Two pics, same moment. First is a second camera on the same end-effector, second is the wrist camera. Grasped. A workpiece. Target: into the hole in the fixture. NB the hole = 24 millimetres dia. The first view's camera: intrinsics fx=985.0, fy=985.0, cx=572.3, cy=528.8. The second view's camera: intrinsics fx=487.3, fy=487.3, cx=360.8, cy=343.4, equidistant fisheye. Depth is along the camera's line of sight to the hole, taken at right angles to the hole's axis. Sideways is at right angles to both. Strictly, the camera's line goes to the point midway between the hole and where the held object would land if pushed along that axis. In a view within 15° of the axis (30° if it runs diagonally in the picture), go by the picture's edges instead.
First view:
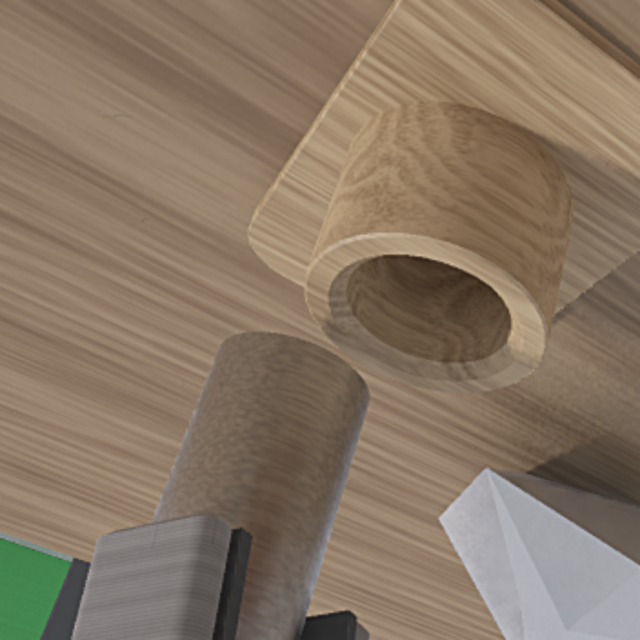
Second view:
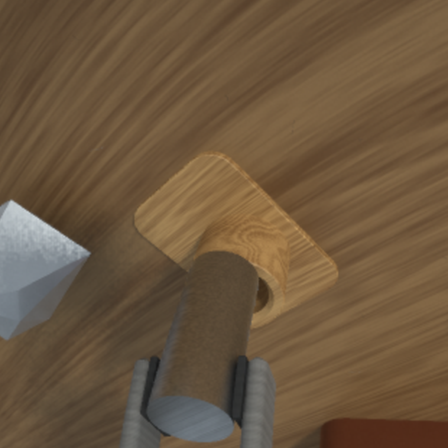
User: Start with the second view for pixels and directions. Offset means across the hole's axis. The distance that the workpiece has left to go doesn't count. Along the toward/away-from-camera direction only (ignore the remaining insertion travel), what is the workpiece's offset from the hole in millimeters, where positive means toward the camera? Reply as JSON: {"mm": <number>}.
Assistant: {"mm": 17}
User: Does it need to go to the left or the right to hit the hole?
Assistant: right
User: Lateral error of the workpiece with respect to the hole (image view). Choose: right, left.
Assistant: Left
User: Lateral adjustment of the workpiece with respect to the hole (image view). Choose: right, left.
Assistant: Right
